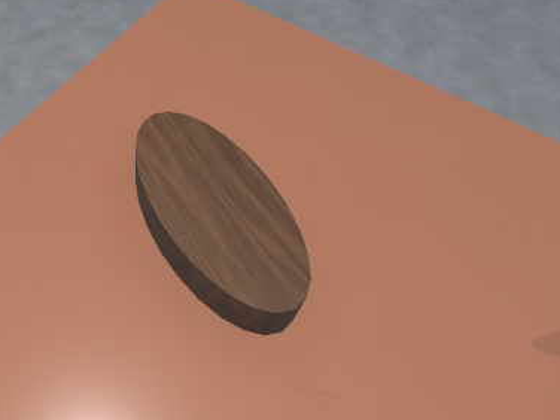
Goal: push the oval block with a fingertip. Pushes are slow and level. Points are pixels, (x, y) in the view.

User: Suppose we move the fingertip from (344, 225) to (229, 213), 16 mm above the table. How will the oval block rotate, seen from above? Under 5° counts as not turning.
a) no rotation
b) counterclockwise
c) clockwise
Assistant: a
